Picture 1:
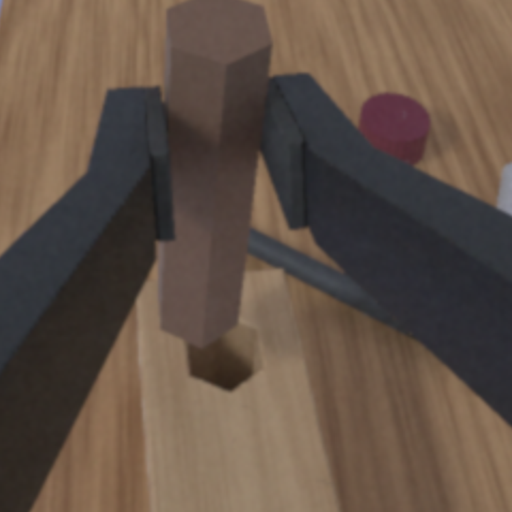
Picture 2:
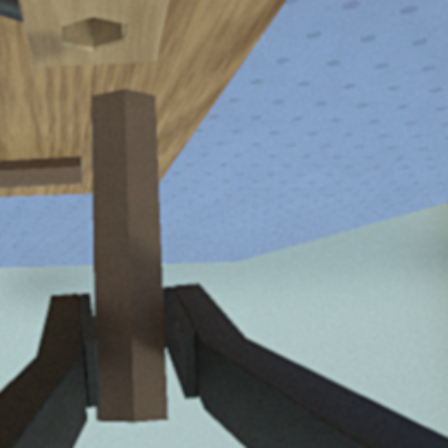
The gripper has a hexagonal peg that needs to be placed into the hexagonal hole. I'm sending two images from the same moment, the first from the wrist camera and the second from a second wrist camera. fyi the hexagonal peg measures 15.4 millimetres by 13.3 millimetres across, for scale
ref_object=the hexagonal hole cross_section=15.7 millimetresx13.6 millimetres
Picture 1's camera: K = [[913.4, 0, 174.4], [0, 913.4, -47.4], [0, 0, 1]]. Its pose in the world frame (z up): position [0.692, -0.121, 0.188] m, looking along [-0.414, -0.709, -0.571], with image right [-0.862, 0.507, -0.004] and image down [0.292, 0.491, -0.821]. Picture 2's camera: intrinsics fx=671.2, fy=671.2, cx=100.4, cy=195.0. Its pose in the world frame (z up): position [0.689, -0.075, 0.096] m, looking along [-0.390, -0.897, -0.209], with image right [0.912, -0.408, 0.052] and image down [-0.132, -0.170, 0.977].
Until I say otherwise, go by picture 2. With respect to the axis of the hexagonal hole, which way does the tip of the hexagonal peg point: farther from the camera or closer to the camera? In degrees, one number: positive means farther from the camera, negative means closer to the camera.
+1

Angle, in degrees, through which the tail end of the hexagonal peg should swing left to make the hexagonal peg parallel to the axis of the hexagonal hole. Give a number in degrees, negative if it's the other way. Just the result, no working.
-2

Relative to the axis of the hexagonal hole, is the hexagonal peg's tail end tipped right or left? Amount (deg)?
Left, 2 degrees

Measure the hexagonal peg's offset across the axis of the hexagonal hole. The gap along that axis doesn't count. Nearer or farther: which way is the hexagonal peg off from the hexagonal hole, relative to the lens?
Nearer

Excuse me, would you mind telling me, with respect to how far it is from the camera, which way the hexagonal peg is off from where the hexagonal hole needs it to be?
Too near the camera

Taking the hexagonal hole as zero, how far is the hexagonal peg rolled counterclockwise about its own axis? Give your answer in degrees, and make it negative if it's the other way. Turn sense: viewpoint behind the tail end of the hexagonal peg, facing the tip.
-1

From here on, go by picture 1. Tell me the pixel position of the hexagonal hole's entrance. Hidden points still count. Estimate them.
(224, 350)

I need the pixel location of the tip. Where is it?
(197, 307)

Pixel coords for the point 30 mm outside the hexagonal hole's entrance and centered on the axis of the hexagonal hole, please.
(228, 247)

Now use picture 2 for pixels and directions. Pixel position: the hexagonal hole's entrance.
(93, 34)

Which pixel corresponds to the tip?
(122, 102)

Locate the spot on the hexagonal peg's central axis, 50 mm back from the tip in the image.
(129, 343)

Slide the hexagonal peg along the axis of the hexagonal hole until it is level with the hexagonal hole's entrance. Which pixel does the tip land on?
(117, 30)

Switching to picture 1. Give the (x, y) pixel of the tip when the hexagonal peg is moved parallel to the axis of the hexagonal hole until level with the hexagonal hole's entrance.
(196, 360)

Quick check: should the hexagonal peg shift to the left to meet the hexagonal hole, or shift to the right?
It should shift to the right.

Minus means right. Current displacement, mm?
5 mm
